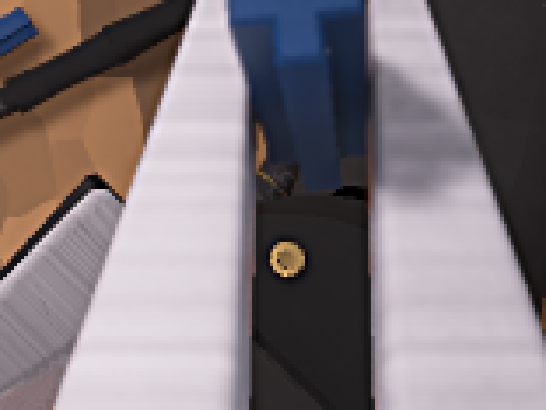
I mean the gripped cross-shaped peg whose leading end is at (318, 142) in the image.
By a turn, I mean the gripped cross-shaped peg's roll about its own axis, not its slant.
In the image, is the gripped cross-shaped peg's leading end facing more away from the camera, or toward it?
away
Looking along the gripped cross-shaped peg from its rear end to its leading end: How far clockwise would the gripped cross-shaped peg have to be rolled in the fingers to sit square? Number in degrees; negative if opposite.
6
